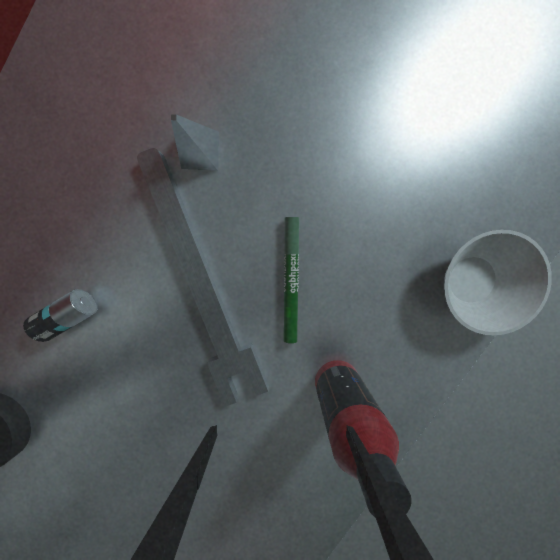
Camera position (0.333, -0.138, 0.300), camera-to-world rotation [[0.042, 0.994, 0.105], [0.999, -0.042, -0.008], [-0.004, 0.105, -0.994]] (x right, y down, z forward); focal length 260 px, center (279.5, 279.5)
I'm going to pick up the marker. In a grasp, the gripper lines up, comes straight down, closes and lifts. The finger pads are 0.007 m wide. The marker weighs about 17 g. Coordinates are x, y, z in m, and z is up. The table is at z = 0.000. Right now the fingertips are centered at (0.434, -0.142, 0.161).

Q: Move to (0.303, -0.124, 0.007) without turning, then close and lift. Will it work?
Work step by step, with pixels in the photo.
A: Open fingertips: (259, 224) and (326, 224)
Their height above the table: 0.007 m
Way in: clear.
The fingers overlap it by 0.009 m from their tips.
Width at the pads: 0.016 m
Once gripped, the pads press on it head-on.
Weight: about 17 g
Center of mass: (291, 280), 0.062 m horizontally from the middle of where it's gripped
The pads can hold that.
Answer: Yes.
